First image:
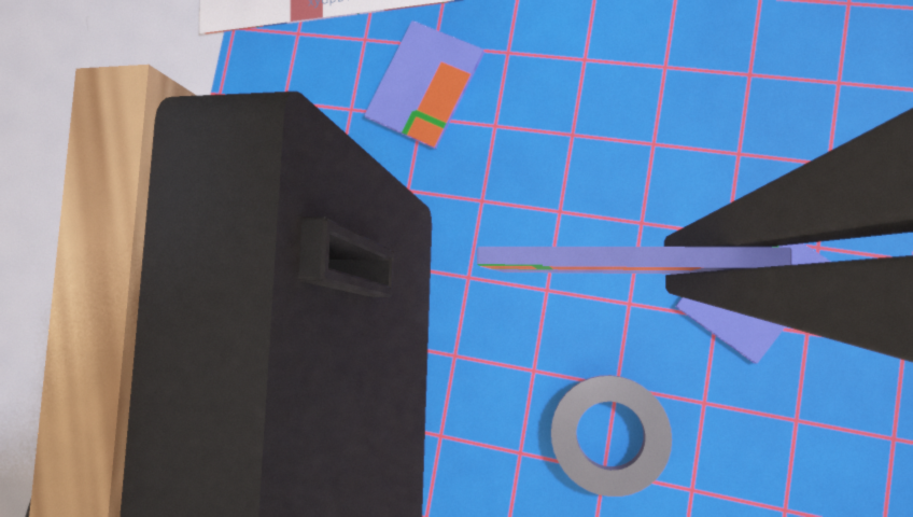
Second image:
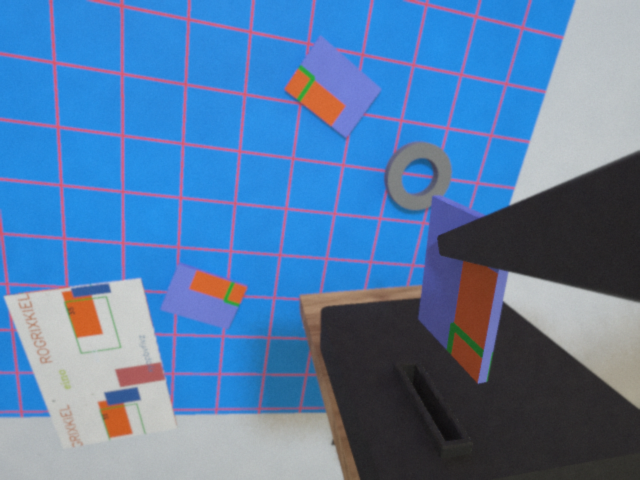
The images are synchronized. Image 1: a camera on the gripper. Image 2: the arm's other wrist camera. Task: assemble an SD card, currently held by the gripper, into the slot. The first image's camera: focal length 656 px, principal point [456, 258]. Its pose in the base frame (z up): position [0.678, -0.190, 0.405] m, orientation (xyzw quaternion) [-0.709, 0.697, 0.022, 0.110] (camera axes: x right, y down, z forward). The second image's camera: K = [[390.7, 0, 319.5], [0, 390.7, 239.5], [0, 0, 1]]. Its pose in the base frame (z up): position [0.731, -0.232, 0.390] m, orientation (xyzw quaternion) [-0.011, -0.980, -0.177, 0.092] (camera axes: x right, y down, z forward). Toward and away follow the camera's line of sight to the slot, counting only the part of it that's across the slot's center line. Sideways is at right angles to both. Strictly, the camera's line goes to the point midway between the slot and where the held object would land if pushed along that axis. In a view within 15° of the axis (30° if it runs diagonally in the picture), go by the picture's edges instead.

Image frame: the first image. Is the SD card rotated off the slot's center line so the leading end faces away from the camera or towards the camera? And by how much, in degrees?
0 deg

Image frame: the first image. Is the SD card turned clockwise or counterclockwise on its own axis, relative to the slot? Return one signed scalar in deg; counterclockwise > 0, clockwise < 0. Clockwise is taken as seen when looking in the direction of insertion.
4
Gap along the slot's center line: 18.5 mm

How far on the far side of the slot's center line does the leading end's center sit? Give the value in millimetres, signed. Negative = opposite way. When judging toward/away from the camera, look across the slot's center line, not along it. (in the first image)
-5.1

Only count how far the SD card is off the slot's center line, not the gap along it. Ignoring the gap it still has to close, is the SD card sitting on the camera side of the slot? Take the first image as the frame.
Yes
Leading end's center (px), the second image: [448, 347]
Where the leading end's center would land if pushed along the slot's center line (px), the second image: [438, 412]
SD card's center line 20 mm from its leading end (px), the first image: [654, 262]
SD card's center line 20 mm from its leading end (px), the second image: [460, 265]
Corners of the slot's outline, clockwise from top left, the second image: [401, 364], [415, 363], [462, 437], [445, 440]
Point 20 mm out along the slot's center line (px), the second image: [437, 329]

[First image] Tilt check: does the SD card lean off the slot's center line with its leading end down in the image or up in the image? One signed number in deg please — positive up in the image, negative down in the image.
0
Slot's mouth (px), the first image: [364, 263]
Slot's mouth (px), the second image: [428, 397]
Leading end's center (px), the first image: [491, 261]
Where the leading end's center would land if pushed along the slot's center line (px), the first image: [352, 260]
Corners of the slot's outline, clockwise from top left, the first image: [331, 233], [391, 260], [390, 285], [329, 267]

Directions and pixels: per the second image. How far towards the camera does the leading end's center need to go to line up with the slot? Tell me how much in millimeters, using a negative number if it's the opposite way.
-4.3
